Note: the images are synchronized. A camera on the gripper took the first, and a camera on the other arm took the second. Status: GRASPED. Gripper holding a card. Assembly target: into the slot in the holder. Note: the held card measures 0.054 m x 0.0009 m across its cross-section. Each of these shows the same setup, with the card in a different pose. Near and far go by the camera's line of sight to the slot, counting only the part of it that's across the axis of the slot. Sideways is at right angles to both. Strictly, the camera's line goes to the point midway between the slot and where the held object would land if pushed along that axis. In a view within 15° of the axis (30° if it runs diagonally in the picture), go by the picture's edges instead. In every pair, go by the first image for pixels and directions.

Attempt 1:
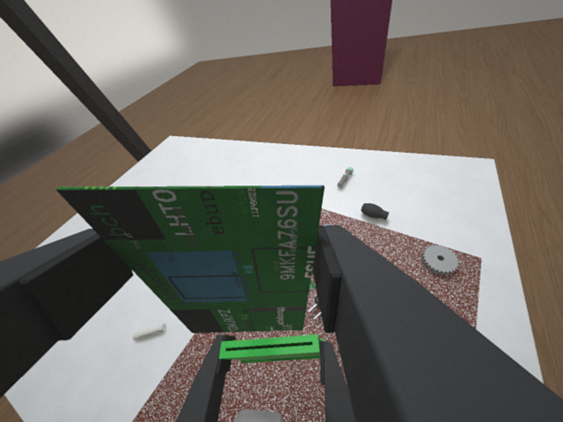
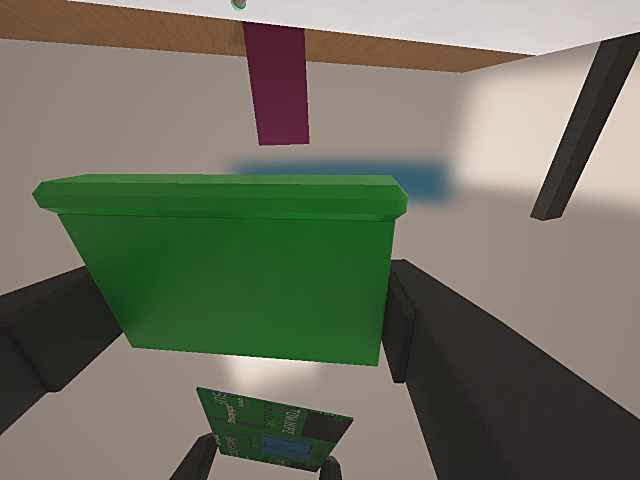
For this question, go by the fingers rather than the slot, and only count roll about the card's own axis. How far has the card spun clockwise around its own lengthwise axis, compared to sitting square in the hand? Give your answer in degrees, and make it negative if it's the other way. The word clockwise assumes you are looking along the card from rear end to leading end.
0
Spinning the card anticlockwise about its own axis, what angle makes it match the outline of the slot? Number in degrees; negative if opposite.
0
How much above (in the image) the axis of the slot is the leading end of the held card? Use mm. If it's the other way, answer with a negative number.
3.6
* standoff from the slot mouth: 34.1 mm

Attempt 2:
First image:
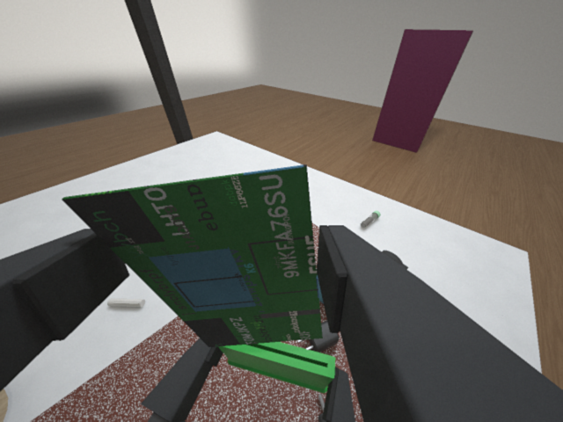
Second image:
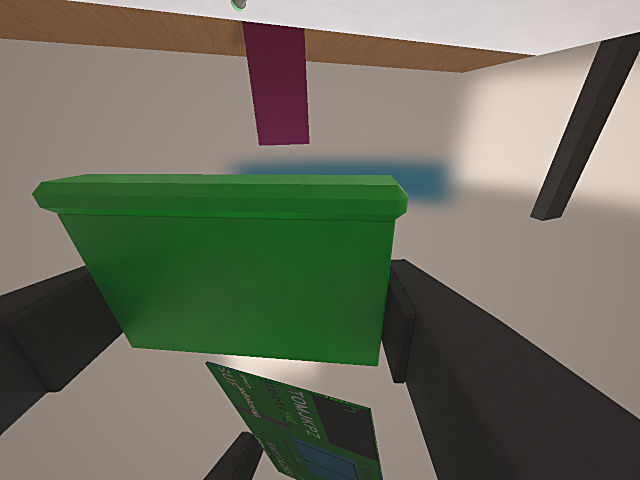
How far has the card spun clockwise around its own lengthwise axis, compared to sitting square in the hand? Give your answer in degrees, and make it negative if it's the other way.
0
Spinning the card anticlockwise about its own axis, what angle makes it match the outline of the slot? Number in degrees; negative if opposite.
-15
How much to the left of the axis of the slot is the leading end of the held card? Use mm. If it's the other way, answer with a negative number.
3.9
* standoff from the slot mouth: 14.7 mm

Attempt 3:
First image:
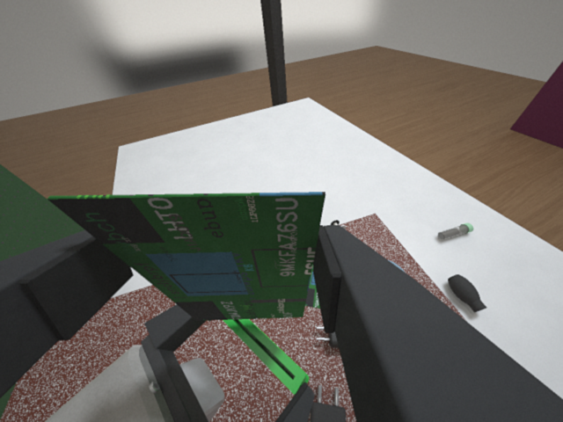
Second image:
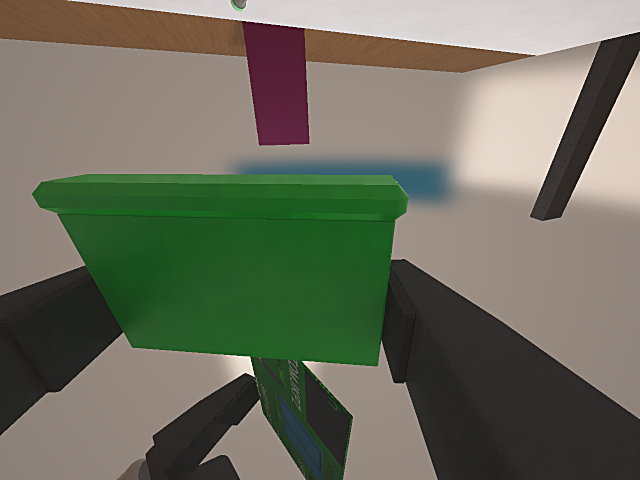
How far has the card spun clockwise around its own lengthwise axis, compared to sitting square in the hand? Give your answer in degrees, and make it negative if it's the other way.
0
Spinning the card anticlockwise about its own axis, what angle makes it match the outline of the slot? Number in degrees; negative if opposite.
-40
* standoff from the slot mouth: 4.7 mm

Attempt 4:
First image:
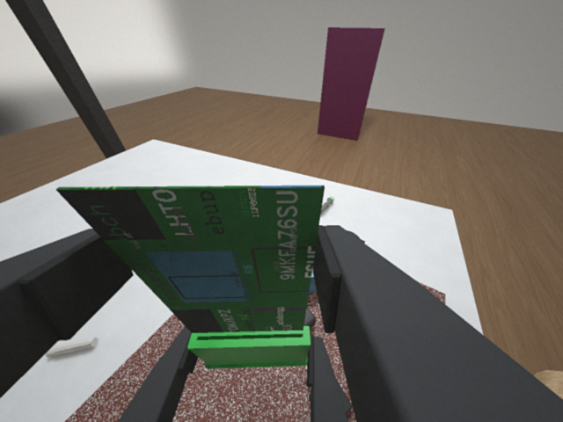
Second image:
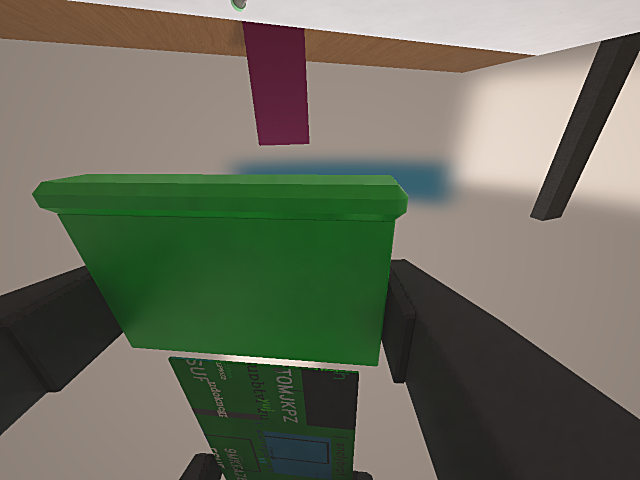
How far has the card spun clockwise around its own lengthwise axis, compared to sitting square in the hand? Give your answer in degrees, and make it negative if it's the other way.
0
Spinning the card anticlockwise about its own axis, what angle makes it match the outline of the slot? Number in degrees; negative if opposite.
0
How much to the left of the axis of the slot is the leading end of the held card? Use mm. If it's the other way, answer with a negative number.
0.0
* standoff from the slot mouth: 8.9 mm

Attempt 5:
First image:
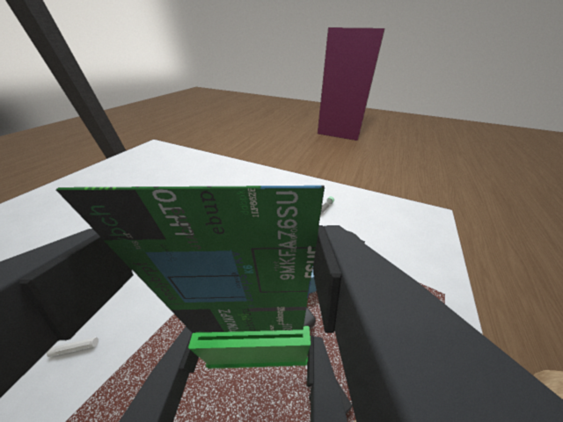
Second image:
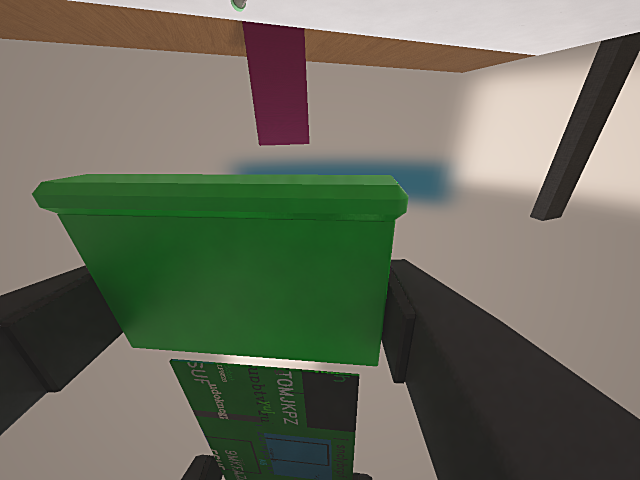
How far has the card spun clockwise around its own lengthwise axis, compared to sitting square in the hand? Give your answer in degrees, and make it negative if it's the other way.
0
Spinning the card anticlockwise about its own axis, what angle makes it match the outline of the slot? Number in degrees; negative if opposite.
0
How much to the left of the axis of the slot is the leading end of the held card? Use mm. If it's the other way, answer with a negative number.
0.1
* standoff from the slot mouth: 9.9 mm

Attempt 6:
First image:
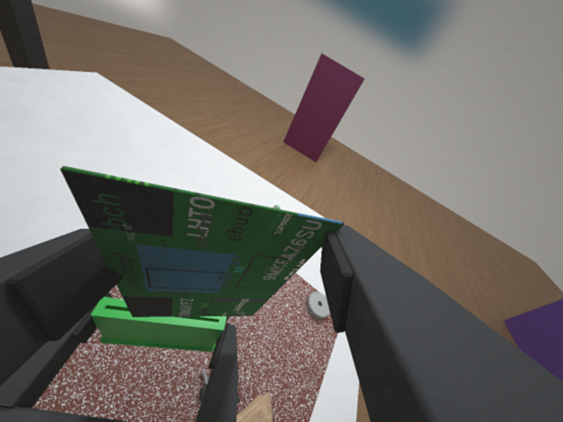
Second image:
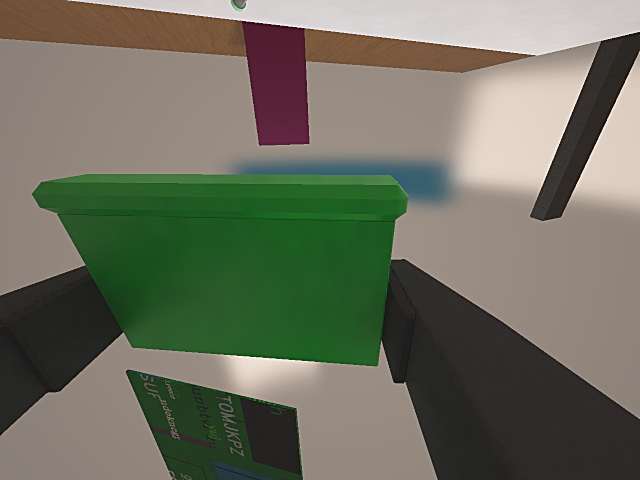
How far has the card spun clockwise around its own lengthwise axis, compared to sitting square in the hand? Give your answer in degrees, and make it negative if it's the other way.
-5
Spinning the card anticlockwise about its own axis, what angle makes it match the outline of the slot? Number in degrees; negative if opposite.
-7
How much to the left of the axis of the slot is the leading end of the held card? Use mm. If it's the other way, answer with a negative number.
-14.9
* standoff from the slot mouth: 14.9 mm
